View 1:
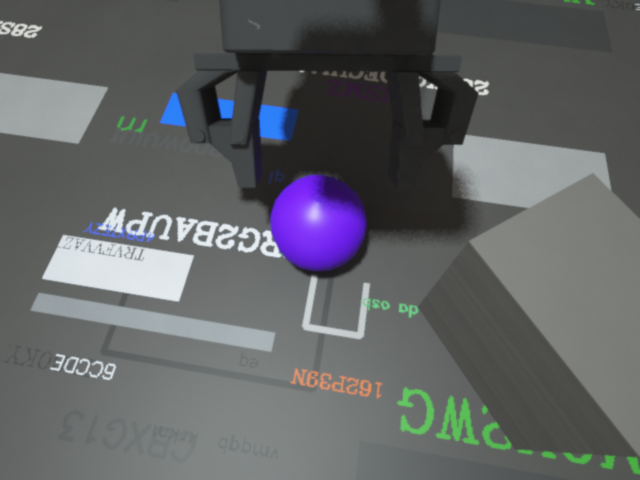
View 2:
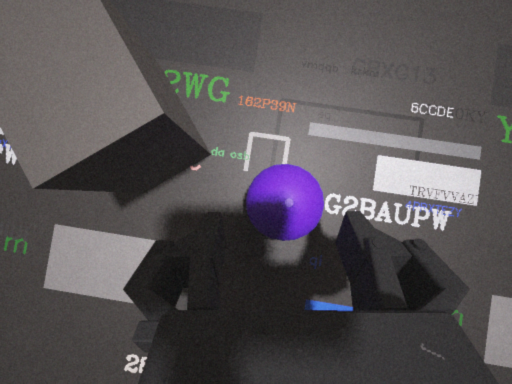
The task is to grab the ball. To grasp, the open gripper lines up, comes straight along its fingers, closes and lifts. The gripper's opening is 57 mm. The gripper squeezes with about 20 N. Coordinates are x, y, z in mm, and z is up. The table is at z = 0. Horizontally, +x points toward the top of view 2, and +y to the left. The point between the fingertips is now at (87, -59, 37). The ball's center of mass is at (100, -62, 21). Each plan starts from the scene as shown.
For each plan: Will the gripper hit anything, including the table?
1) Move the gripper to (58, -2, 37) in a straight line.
No.
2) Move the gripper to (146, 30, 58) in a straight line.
Yes.
